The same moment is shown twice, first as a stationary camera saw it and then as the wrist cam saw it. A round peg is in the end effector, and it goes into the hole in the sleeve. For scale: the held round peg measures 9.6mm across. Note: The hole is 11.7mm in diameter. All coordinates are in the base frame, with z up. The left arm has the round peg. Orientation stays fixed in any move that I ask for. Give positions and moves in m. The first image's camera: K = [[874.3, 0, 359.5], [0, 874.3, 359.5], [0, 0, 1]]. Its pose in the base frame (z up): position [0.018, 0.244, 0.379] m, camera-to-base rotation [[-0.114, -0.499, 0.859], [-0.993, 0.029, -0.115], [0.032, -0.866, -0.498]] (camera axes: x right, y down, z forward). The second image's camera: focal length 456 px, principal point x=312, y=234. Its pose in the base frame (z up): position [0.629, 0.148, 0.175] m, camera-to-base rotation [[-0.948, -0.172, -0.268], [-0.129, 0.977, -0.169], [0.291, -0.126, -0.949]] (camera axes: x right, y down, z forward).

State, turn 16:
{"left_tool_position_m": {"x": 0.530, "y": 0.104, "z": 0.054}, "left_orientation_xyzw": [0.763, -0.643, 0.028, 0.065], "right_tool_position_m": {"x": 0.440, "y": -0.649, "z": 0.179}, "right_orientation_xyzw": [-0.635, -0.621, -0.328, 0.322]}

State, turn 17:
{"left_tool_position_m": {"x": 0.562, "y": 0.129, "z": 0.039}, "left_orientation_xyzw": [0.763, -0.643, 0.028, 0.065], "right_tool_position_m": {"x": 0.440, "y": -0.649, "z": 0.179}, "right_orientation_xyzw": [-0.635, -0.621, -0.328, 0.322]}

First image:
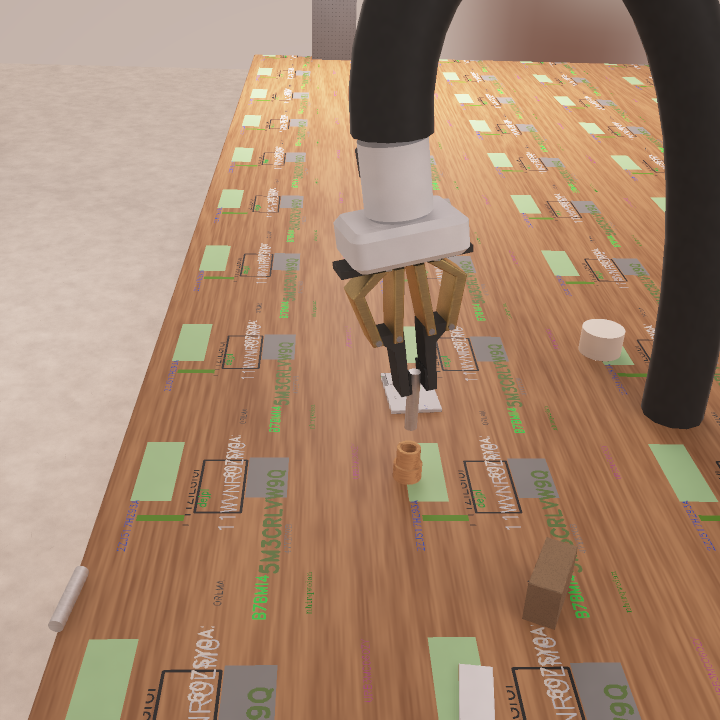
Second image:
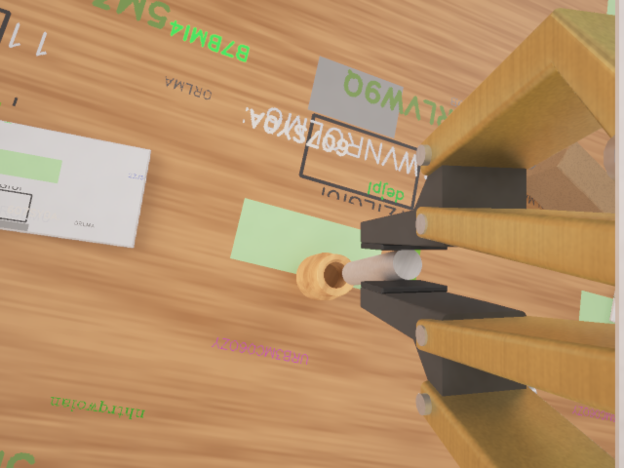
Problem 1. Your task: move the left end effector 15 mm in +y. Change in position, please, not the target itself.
{"x": 0.000, "y": 0.015, "z": 0.000}
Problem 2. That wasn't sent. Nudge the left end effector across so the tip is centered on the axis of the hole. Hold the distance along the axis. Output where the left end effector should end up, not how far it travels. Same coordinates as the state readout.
{"x": 0.562, "y": 0.129, "z": 0.039}
